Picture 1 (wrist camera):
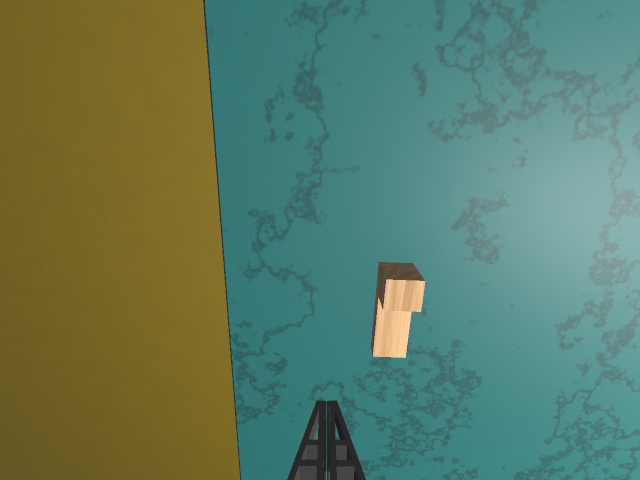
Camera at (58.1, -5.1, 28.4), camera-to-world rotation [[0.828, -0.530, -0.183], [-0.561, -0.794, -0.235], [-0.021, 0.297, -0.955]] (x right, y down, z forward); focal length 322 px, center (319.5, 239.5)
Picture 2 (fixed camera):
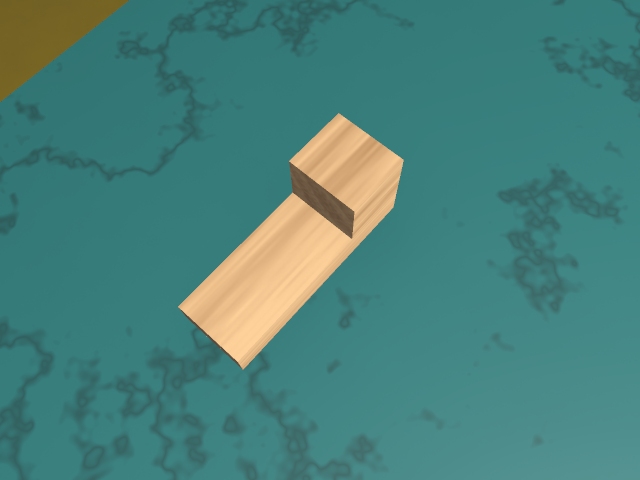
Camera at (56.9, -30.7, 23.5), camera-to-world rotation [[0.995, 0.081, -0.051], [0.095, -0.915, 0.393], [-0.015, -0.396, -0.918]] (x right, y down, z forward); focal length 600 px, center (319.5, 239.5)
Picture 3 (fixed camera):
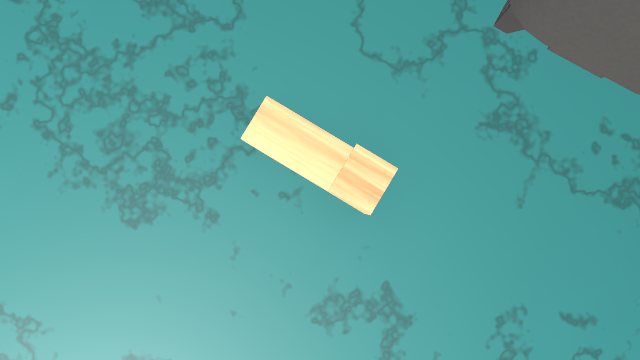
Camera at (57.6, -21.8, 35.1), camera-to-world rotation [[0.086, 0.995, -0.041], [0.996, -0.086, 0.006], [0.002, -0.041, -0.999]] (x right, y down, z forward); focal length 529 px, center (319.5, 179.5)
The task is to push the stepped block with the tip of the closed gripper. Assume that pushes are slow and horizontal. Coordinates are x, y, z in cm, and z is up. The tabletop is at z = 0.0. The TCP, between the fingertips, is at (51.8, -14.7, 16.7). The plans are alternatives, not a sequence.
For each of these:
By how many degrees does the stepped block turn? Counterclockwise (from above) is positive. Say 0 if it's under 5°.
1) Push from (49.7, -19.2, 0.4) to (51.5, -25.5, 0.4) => 16
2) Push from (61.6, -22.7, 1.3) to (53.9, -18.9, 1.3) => 47
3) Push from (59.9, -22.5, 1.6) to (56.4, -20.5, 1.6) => 15
